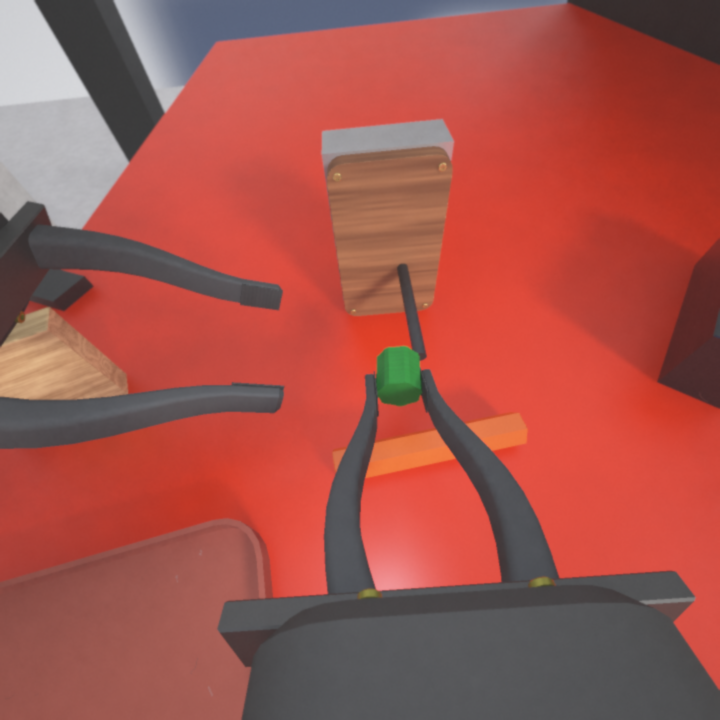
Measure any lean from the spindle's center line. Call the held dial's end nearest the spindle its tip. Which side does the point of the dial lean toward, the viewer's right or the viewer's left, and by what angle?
The viewer's right, 5°
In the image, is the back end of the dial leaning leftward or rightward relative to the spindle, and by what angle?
Leftward, 5°
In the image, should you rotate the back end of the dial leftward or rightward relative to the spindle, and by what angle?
Rightward, 5°
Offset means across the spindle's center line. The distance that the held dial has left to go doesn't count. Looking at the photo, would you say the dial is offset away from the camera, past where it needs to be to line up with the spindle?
No
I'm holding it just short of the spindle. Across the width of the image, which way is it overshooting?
To the left.
